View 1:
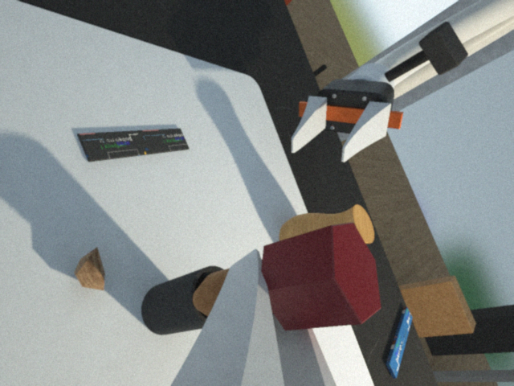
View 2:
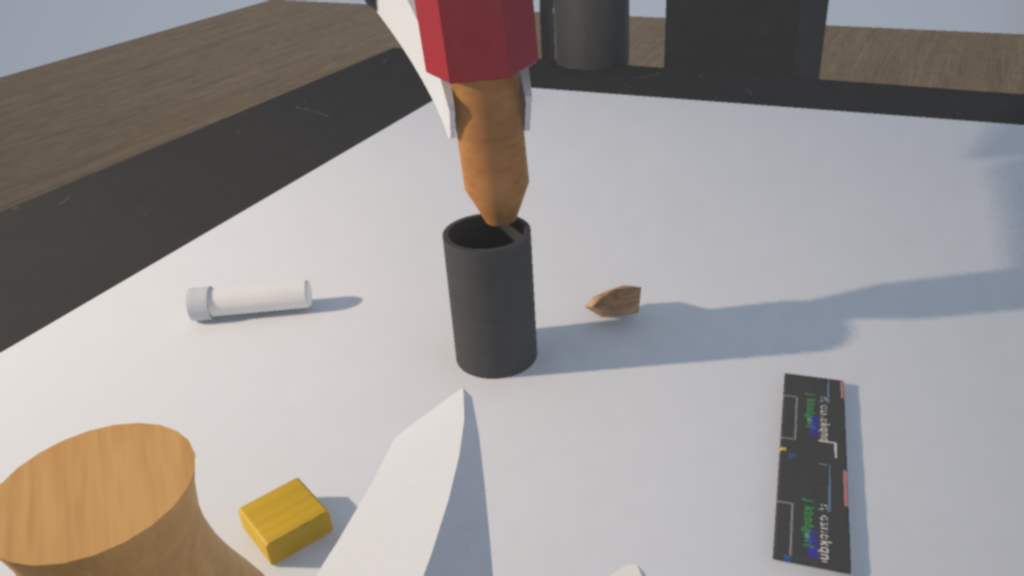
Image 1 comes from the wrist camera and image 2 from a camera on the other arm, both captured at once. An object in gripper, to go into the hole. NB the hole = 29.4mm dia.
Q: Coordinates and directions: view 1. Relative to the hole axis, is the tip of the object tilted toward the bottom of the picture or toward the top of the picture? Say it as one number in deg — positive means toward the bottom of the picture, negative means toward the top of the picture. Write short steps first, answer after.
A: Tip at [201, 299]
50 mm back along its center line: [270, 285]
If it were straight, that would be at [267, 282]
The difference has a component of 4.2 px toward the bottom of the picture
At about 2.29 px/mm, that's 4.2 / 2.29 = 1.8 mm
Its rear end leans asin(1.8 / 50) = 2° that way, so its tip points toward the top of the picture
=> -2
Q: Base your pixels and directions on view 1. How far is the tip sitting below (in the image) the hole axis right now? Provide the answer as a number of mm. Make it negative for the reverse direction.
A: 0.5
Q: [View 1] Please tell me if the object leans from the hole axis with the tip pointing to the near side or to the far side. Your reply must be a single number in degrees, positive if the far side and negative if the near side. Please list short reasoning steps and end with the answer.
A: Tip at [201, 299]
50 mm back along its center line: [270, 285]
If it were straight, that would be at [267, 282]
The difference has a component of 2.3 px to the far side
At about 1.45 px/mm, that's 2.3 / 1.45 = 1.6 mm
Its rear end leans asin(1.6 / 50) = 2° that way, so its tip points to the near side
=> -2
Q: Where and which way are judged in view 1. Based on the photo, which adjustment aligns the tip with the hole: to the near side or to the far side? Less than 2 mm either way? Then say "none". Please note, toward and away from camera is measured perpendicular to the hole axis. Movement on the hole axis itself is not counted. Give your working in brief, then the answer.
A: View 1: tip at [201, 299], hole at [215, 294]
View 2: tip at [501, 219], hole at [486, 231]
Let g be the gap along the axis, d the offset away from view 1's camera, and s the offset downward in view 1
s ≈ 0.5 mm
In view 1 it looks -8.1 mm out along the axis: 0.64 g + 0.77 d = -8.1
In view 2 it looks 4.3 mm out along the axis: 0.9 g - 0.35 d + 0.26 s = 4.3
Solving: g = 0.4 mm, d = -10.9 mm
=> far side
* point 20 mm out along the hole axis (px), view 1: [239, 288]
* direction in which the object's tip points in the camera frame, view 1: [-0.74, 0.33, 0.59]
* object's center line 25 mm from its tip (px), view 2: [493, 158]
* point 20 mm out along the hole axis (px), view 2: [482, 182]
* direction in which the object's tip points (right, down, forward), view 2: [0.11, 0.86, 0.50]
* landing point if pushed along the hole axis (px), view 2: [501, 220]
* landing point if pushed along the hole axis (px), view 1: [201, 299]
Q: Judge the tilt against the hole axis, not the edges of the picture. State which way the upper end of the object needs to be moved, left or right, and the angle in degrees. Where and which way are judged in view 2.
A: Right, 3 degrees
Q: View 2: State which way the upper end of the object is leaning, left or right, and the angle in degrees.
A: Left, 3 degrees
